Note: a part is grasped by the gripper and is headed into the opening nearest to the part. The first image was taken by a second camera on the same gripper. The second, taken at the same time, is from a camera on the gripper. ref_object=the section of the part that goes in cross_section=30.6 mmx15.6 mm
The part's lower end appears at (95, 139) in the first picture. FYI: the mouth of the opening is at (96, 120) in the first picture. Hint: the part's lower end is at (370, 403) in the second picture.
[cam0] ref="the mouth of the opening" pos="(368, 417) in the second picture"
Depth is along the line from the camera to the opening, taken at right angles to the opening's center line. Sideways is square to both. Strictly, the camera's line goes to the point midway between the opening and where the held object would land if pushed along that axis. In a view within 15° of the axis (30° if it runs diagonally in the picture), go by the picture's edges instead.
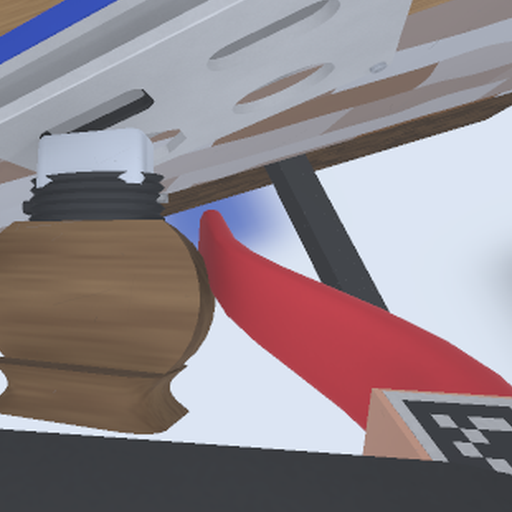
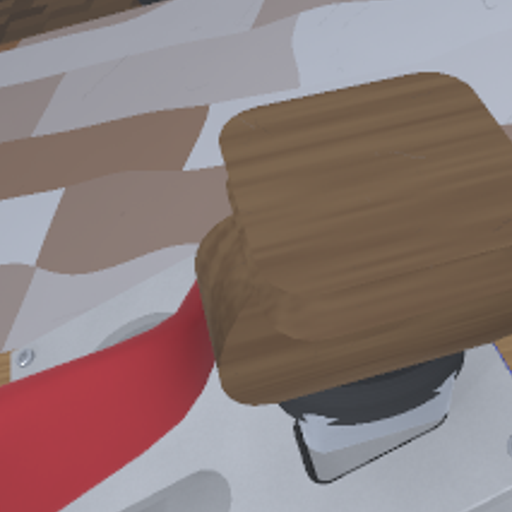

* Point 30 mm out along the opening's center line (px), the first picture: (133, 219)
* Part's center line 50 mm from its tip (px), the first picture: (91, 329)
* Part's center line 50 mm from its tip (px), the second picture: (374, 245)
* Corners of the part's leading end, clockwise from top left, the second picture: (292, 391), (422, 355), (450, 416), (312, 456)
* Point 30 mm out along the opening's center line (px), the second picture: (315, 350)
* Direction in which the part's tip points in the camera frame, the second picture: [0.05, 0.74, 0.68]
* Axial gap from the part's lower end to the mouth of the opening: 5.3 mm
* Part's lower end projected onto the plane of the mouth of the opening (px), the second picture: (378, 414)
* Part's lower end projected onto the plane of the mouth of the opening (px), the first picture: (89, 123)
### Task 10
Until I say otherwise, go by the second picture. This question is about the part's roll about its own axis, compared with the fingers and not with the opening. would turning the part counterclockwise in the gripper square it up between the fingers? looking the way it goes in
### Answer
no
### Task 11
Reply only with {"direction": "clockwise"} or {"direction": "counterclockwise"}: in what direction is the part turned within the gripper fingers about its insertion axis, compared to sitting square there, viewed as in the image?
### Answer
{"direction": "counterclockwise"}
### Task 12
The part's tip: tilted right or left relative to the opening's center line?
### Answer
Left
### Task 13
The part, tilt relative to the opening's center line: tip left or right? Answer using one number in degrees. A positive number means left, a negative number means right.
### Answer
19
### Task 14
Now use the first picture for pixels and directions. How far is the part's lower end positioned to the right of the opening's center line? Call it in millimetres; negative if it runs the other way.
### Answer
-2.2
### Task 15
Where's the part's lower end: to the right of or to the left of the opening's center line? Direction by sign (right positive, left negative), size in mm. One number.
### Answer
-2.2
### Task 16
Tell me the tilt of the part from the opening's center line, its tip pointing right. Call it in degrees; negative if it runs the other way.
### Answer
20
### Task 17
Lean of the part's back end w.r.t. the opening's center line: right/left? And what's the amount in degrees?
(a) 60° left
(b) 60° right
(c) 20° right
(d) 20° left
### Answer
d
